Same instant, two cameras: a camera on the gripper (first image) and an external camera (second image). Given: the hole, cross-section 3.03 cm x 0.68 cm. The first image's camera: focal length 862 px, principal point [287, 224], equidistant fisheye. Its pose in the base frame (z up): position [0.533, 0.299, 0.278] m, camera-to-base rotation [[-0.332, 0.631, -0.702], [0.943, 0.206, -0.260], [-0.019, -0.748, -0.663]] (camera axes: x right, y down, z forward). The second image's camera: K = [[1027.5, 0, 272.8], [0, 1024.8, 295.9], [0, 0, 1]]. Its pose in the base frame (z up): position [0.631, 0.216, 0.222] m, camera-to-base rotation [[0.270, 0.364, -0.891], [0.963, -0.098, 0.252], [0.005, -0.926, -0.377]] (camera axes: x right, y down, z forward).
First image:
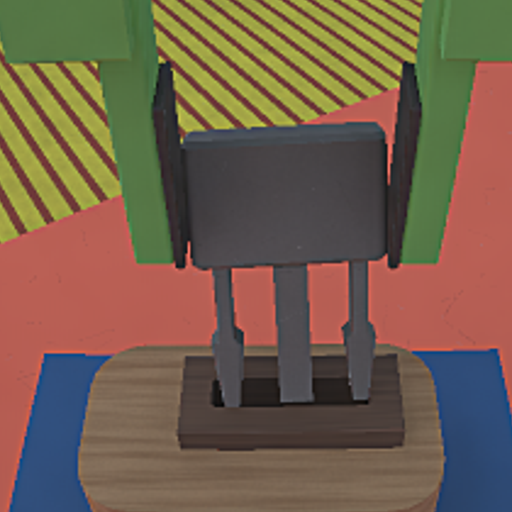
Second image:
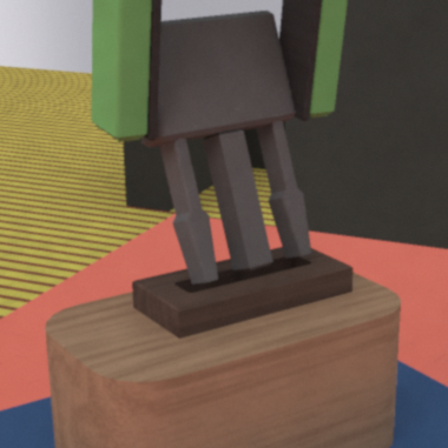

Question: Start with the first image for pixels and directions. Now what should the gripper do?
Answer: Swing the gripped component's tail end 21° to the near side, pivoting on its lower end. Twist it 2° clockwise, as seen from its tail end. Shift the gripped component 1.0 mm left and 1.7 mm to the far side. Then push it straight in.
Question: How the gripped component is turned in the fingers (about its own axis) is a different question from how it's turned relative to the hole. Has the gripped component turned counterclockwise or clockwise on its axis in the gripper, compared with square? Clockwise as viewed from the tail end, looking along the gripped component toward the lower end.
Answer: counterclockwise
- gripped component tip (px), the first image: [296, 394]
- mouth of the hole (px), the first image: [290, 392]
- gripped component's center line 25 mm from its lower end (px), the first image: [290, 273]
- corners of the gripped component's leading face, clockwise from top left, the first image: [225, 389], [365, 381], [369, 399], [224, 407]
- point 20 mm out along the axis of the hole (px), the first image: [289, 321]
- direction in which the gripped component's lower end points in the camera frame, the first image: [0.05, 0.93, 0.36]
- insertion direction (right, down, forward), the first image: [0.02, 0.75, 0.66]
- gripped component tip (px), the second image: [253, 268]
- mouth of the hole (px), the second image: [244, 272]
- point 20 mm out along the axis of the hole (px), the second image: [244, 178]
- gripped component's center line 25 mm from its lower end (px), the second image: [225, 147]
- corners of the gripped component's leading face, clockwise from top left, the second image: [191, 284], [295, 255], [312, 252], [207, 282]
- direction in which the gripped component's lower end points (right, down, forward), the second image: [0.22, 0.97, 0.10]
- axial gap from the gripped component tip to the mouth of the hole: 1.4 mm
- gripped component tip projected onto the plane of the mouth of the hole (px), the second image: [253, 274]
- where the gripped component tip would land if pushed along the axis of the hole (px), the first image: [296, 399]
